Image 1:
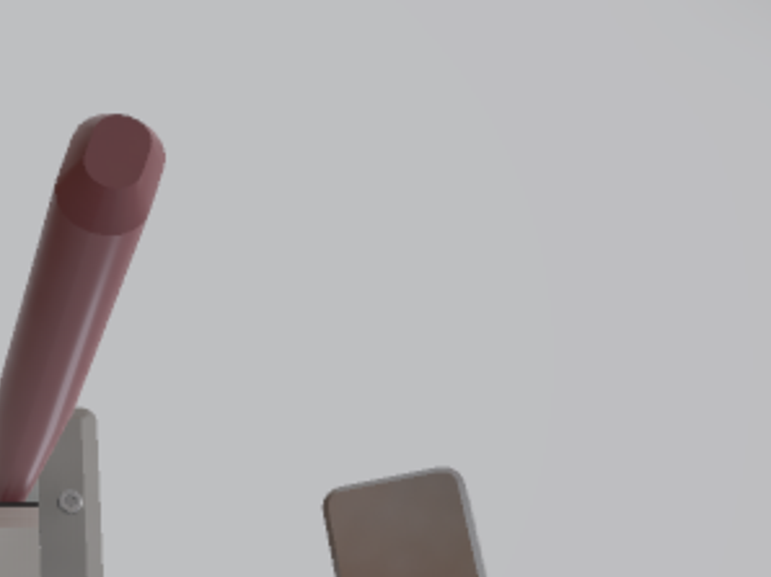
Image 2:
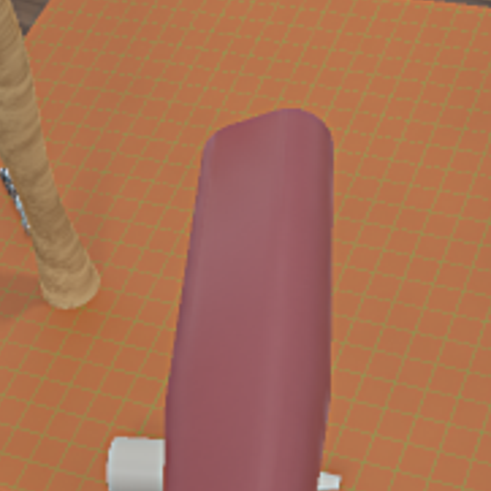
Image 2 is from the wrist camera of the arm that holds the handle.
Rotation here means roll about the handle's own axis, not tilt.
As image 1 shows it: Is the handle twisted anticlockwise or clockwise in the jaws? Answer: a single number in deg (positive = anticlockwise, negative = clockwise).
-19.4
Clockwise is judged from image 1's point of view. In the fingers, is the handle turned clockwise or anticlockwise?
Clockwise
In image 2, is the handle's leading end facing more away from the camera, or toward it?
Away
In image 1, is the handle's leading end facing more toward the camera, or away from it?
Toward
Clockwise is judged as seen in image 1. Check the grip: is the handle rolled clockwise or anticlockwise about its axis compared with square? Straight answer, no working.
Clockwise
